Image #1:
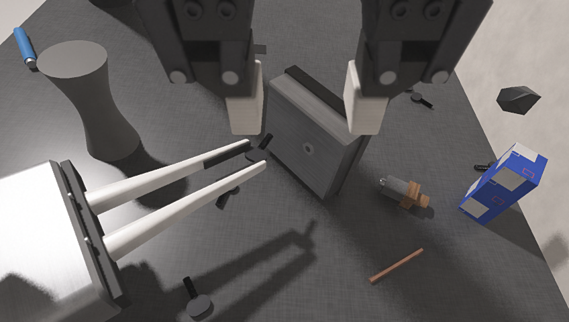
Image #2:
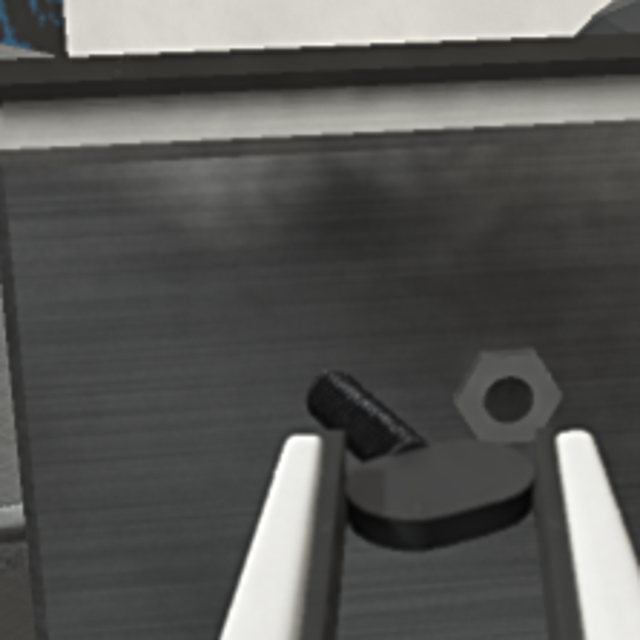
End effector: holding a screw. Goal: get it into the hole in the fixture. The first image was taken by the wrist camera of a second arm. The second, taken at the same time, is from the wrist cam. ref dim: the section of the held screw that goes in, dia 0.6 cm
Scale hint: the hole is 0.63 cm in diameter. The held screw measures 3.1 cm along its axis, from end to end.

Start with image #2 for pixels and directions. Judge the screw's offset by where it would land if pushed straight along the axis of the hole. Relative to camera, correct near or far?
Far
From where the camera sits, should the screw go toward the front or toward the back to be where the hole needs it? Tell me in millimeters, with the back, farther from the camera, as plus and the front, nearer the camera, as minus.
+19.3 mm
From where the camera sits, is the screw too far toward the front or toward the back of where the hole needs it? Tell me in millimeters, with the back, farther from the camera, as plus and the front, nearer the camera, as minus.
-19.3 mm
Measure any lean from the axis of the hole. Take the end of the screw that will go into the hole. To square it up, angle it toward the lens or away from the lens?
Away from the lens
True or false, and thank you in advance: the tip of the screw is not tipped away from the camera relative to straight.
True
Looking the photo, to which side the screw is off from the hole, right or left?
Left
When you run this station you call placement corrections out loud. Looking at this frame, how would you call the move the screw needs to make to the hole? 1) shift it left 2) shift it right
2
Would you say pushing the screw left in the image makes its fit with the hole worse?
Yes
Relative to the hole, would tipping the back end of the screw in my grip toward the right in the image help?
No
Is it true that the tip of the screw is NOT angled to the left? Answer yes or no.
no
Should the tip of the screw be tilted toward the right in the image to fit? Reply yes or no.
yes
